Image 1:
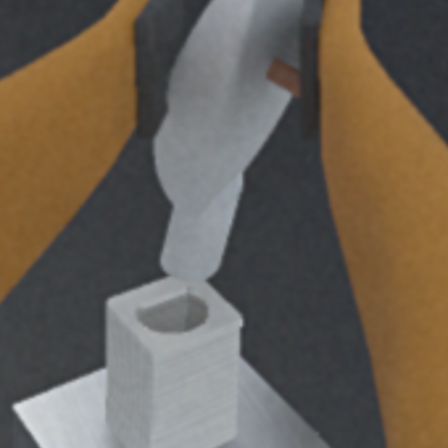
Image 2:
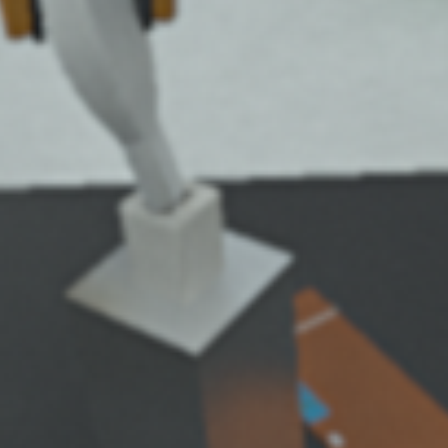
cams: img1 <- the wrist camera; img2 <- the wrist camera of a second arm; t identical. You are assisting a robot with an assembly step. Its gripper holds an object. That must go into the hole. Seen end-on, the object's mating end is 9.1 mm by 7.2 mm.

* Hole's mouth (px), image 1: (173, 309)
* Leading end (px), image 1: (189, 257)
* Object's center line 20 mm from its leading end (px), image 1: (214, 161)
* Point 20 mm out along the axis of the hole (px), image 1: (177, 183)
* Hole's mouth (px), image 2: (169, 198)
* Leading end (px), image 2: (168, 199)
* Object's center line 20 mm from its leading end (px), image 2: (130, 104)
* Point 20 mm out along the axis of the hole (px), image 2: (157, 111)
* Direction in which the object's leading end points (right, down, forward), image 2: [0.30, 0.85, 0.42]
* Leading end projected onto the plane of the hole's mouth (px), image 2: (171, 217)
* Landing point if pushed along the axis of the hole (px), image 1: (188, 283)
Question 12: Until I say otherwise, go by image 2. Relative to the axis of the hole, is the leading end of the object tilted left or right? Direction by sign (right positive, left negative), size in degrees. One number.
13
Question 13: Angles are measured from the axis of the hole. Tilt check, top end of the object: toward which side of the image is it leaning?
Left
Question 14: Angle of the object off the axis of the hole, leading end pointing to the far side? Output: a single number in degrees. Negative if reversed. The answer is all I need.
-14
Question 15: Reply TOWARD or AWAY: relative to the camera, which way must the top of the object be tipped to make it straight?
TOWARD
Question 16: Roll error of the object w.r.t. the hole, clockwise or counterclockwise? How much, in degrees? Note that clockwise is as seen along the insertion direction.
26 degrees counterclockwise
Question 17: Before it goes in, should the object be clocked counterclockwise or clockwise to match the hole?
clockwise
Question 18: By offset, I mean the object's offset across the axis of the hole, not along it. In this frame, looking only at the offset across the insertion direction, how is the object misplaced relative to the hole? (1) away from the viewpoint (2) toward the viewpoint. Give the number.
2
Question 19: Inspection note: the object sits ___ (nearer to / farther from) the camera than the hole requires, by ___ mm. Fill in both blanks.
Nearer to, 6 mm
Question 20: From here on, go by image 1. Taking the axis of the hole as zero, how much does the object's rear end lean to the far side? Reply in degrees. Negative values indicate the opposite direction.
-17
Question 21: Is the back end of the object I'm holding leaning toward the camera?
Yes.
